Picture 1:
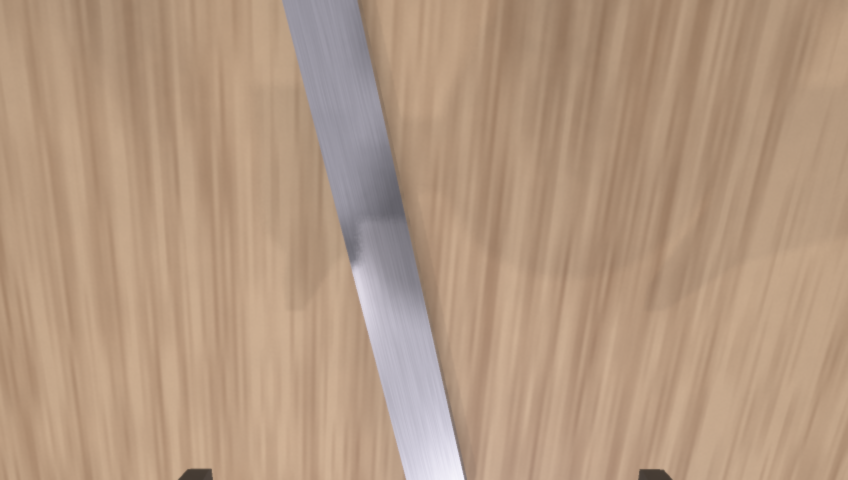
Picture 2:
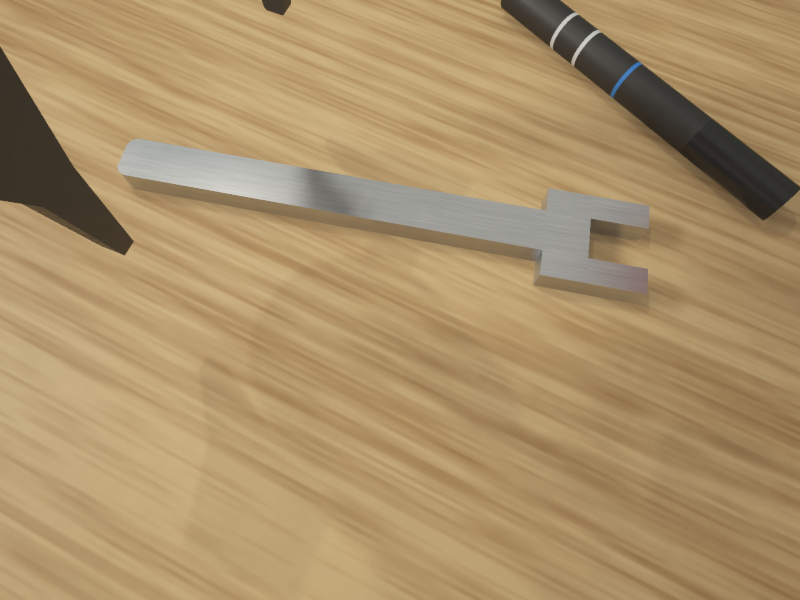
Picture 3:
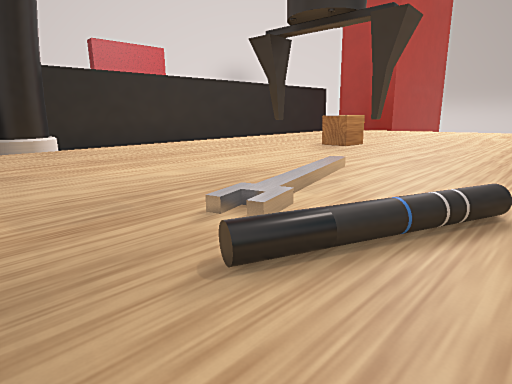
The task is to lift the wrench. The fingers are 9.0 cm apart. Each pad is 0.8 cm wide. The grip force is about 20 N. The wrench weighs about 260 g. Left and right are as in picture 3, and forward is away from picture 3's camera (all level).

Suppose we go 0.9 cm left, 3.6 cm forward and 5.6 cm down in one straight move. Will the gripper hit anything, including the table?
Yes
